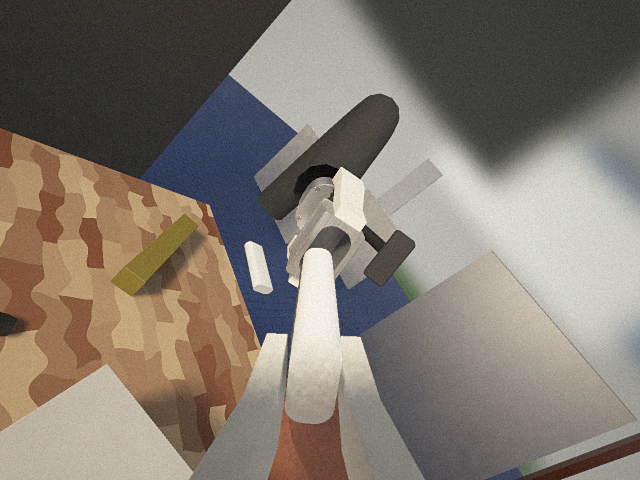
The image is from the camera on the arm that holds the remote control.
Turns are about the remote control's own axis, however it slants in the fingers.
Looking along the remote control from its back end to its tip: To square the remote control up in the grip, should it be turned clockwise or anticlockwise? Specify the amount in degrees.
anticlockwise, 4.4 degrees
